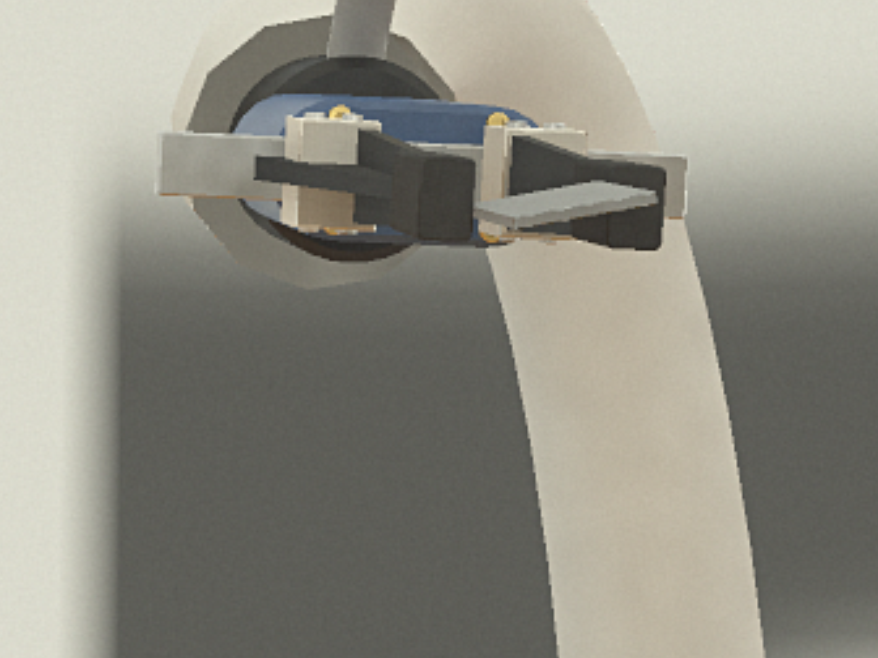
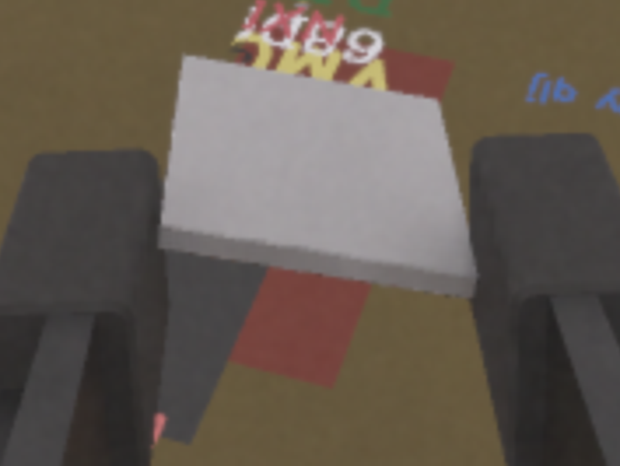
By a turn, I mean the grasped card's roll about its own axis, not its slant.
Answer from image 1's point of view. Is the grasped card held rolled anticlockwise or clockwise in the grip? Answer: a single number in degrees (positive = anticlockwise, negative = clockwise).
13
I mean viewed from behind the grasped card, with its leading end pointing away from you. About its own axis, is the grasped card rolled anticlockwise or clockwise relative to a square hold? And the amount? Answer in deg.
13 degrees clockwise
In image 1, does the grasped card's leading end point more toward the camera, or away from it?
Toward
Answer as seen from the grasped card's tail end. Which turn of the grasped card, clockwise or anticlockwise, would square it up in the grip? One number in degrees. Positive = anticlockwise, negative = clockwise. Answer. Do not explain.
13
